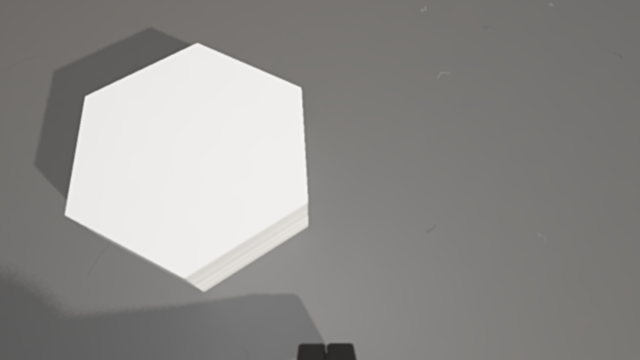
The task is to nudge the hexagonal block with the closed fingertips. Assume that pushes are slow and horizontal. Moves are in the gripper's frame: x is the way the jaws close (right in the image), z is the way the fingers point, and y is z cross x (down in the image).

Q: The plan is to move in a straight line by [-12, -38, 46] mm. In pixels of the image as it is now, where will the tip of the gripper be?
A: [279, 130]

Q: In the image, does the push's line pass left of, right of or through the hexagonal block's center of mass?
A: Right of it

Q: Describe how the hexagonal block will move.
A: It slides, and turns counterclockwise by about 40° (seen from above).

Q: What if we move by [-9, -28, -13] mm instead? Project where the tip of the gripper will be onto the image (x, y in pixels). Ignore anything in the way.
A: [282, 310]

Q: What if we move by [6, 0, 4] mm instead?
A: [349, 345]
